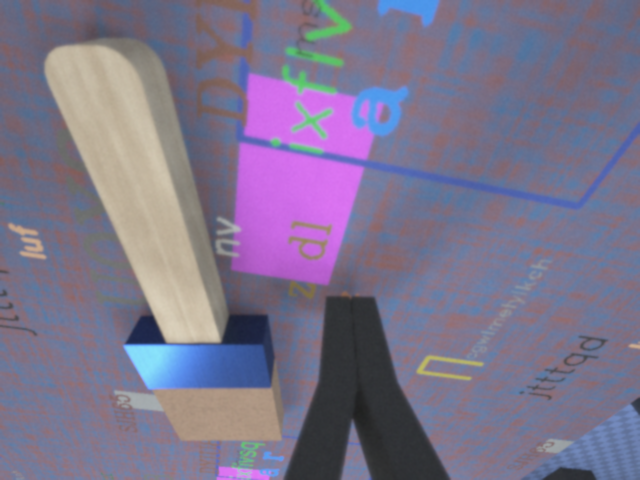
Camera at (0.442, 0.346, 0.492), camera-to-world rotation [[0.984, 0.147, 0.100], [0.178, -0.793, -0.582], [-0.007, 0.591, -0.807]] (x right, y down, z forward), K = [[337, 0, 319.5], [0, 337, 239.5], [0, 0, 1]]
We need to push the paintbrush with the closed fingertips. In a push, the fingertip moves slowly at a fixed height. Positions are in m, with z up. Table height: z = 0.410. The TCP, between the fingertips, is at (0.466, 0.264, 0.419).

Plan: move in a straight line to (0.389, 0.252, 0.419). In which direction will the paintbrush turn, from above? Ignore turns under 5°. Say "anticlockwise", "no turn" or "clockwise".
anticlockwise

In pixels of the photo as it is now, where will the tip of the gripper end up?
(105, 312)

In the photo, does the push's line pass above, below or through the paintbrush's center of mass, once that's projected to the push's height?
Above it
